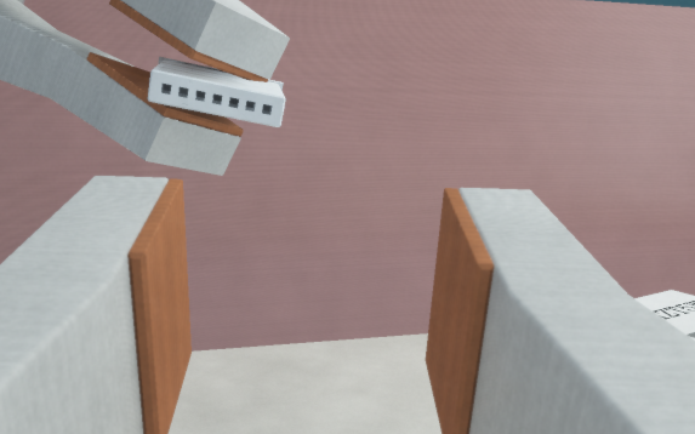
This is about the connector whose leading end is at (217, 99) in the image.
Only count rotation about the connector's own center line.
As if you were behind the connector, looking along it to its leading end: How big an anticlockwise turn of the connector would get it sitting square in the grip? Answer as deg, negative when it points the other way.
16
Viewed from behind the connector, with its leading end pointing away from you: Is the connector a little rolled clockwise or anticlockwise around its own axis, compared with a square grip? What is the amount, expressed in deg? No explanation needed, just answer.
16° clockwise
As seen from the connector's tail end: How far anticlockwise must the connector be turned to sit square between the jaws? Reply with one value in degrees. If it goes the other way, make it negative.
16
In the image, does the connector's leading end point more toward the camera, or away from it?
toward
